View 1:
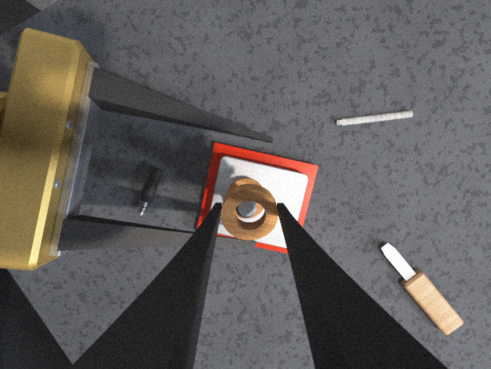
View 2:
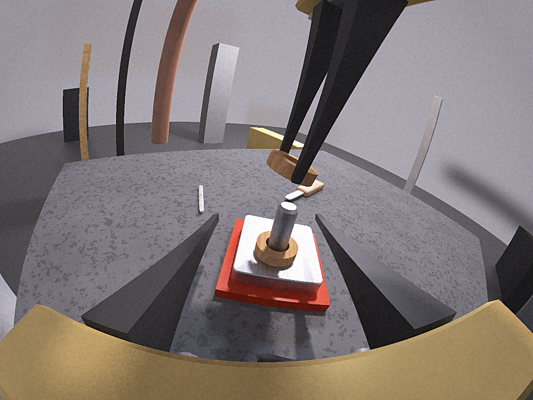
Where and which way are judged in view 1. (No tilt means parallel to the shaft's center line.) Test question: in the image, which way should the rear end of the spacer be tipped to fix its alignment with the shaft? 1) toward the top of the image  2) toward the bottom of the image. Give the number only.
1
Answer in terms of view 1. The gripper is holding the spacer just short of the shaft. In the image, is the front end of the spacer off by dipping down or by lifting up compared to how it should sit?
up
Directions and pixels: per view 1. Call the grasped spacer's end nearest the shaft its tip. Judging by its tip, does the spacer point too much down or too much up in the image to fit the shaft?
up
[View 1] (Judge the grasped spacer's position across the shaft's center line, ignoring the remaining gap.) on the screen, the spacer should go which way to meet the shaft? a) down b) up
a
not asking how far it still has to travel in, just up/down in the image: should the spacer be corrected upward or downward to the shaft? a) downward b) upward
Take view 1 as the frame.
a
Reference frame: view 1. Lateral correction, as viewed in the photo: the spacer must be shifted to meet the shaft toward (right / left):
Left
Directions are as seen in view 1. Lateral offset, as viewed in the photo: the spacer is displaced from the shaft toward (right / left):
Right
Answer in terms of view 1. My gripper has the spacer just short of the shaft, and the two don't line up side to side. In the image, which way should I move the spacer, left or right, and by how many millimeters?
Left, 1.8 mm
